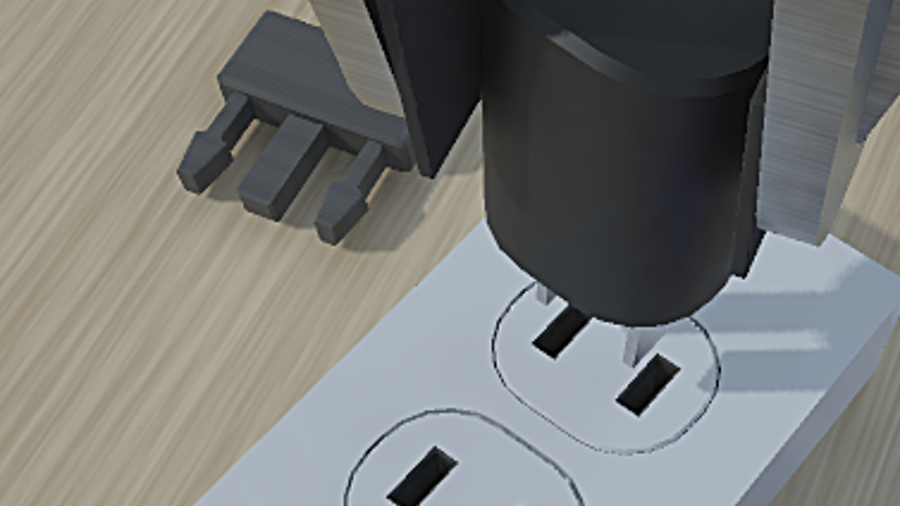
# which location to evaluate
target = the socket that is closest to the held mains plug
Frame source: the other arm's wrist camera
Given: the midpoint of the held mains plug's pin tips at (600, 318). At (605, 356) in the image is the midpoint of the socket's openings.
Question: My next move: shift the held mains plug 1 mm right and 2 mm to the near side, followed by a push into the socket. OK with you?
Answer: Not yet. Tilt the held mains plug's tail end 4 deg left, pivoting on its lower end. Then make that move, and slide it straight in.
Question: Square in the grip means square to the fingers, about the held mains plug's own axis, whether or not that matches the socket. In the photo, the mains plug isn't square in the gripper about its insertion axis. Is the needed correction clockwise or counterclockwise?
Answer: Counterclockwise
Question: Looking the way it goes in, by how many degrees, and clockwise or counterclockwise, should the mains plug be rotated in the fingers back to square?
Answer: It should be rotated 16° counterclockwise back to square.
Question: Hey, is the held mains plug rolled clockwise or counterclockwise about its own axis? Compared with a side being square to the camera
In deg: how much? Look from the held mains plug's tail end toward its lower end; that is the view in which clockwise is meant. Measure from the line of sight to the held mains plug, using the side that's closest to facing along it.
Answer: clockwise, 32 deg
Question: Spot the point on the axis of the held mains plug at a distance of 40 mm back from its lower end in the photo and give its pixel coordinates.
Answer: (638, 46)
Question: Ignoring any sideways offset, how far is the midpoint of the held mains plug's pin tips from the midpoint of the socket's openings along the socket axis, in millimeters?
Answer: 6 mm
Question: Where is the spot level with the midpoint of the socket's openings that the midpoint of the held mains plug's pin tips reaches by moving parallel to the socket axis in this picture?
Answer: (600, 344)
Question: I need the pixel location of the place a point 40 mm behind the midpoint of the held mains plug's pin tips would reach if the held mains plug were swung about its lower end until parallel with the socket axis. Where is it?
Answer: (605, 41)
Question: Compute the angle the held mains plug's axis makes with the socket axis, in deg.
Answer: 4 deg
